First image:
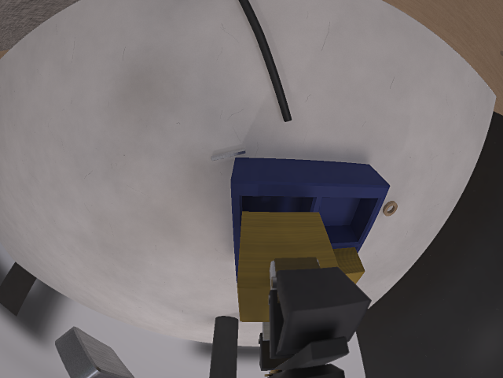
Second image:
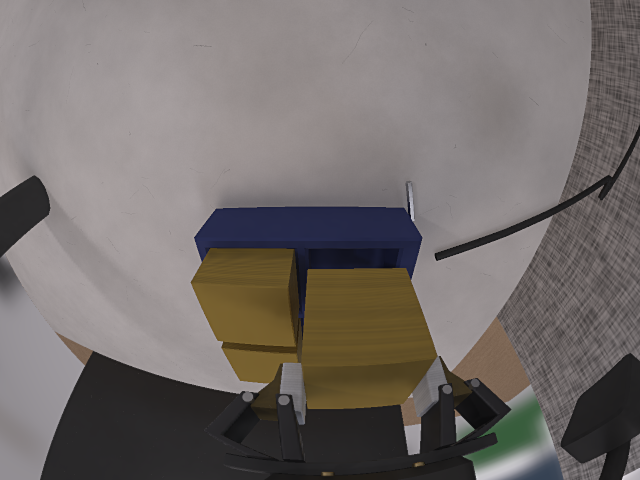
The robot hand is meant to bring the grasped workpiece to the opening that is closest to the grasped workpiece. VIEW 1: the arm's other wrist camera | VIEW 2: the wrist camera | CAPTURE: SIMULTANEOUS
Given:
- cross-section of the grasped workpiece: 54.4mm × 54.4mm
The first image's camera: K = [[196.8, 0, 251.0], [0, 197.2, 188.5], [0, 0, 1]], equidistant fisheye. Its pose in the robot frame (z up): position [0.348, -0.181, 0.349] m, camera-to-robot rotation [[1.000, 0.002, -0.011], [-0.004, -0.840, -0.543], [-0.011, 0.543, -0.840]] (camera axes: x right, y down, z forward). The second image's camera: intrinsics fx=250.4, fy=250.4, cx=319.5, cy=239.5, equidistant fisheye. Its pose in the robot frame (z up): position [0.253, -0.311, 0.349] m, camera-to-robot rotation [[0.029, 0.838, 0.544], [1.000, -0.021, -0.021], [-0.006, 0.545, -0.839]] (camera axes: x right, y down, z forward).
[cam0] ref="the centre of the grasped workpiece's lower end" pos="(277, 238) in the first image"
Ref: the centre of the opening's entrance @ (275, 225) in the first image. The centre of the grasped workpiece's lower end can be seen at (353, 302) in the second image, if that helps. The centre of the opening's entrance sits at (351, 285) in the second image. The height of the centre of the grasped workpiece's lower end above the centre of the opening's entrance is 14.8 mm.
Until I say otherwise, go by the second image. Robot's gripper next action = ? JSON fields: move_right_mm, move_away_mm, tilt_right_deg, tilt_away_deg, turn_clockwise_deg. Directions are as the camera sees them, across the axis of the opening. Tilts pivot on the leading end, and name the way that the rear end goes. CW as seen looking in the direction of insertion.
{"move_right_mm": 0.1, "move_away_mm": -0.4, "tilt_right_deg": 0, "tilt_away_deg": 0, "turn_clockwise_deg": 0}
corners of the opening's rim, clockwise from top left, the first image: (242, 197), (314, 198), (301, 246), (242, 246)
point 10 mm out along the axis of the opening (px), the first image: (276, 233)
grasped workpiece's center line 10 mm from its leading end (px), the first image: (278, 248)
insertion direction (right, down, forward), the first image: [0.01, -0.54, 0.84]
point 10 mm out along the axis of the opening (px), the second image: (353, 296)
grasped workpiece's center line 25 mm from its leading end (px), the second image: (357, 335)
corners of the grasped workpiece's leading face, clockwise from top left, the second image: (309, 268), (404, 268), (388, 326), (311, 328)
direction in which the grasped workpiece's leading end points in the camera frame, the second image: [0.01, -0.55, 0.84]
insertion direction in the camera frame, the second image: [0.01, -0.54, 0.84]
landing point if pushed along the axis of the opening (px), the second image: (351, 285)
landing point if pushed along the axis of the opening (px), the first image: (275, 225)
